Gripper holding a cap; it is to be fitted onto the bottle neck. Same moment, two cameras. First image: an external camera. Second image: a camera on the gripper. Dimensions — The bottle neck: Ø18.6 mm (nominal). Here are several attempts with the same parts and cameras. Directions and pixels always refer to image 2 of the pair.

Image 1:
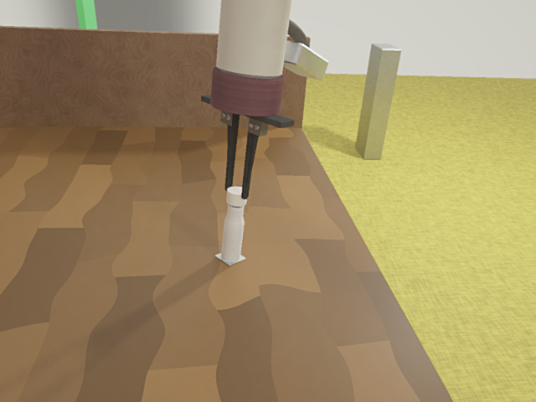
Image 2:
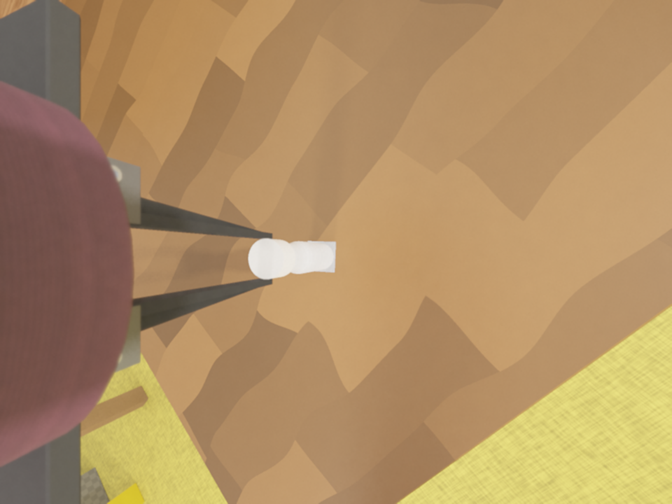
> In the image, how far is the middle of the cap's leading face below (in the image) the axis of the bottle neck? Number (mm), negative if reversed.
0.0

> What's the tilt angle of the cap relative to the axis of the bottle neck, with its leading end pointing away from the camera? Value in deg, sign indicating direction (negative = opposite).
0

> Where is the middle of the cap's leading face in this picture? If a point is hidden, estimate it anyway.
x=278, y=258

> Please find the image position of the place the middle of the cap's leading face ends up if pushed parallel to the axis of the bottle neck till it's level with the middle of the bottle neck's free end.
x=281, y=258

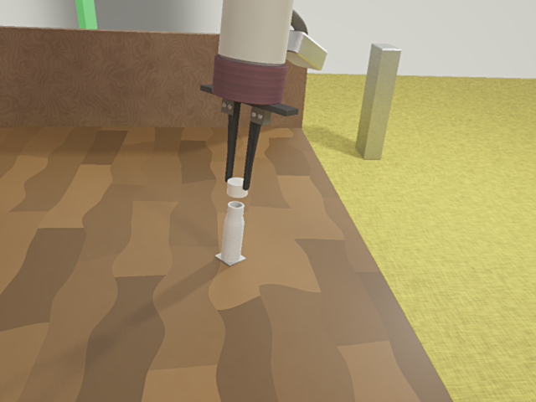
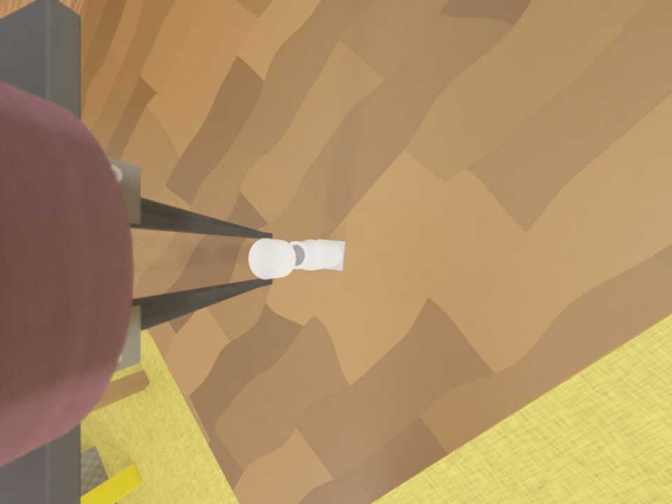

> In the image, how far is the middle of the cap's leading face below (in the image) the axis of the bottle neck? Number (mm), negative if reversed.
1.9

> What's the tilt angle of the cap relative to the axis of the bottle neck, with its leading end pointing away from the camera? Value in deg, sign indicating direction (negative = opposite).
-2

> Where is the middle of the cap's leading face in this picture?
x=279, y=258

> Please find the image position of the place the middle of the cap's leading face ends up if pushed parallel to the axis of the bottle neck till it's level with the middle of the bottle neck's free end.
x=291, y=258

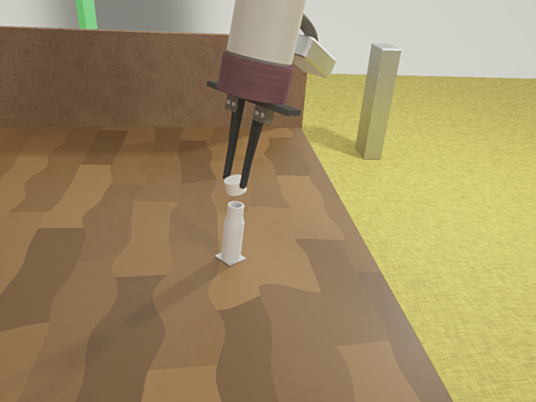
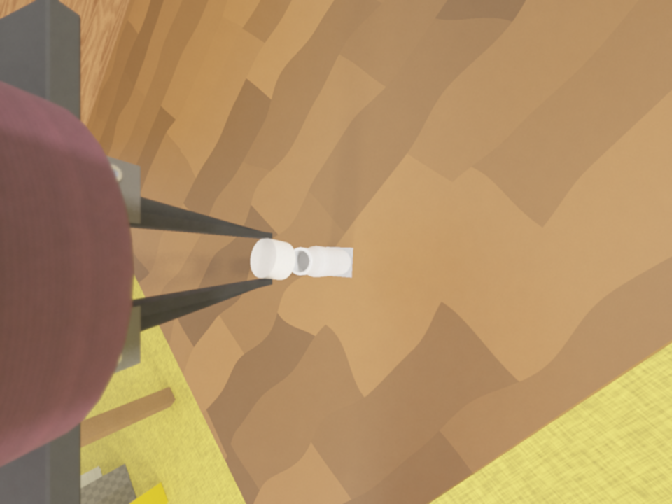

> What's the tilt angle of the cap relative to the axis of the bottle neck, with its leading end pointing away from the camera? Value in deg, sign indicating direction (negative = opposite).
-14

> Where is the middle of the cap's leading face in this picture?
x=282, y=260

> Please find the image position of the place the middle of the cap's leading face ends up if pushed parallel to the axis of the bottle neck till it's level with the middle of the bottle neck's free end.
x=297, y=261

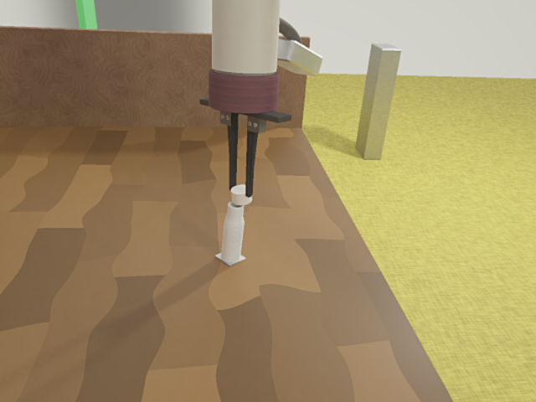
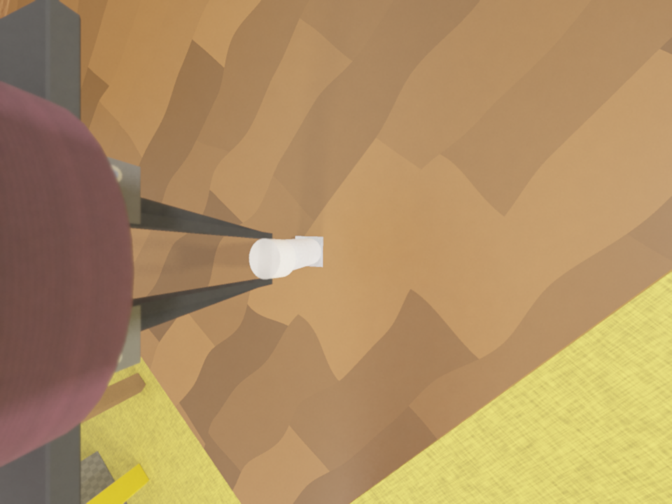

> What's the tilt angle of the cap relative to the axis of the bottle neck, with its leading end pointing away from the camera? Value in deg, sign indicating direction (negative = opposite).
-10

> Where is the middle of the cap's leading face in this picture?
x=280, y=258

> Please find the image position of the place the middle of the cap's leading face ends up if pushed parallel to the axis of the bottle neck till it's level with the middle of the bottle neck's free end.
x=282, y=257

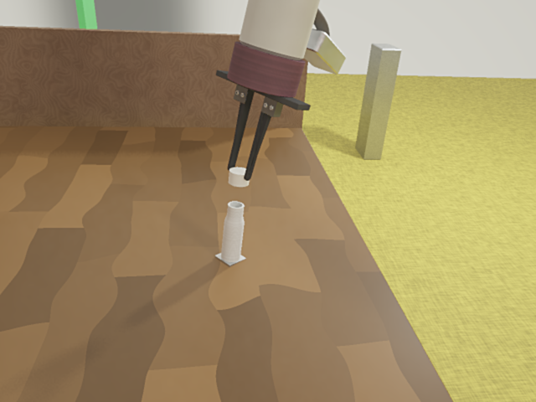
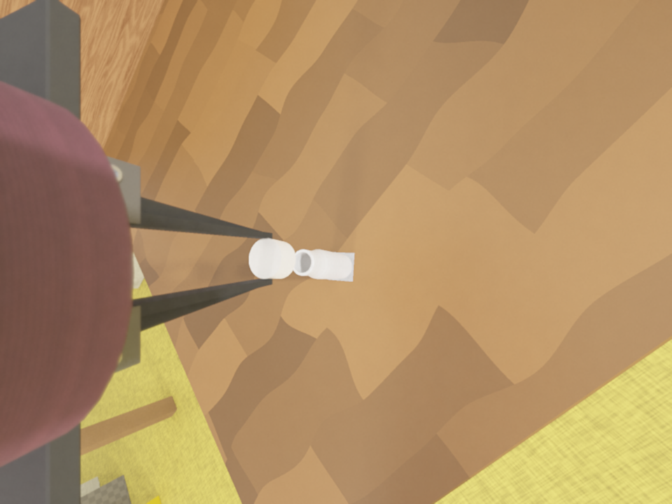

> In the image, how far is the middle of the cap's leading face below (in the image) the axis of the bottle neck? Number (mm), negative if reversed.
0.0

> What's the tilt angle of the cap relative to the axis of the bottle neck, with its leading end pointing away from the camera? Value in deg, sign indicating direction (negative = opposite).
0

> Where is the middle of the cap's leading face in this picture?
x=280, y=259

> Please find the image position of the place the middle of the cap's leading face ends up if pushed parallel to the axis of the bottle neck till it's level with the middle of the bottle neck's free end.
x=302, y=262
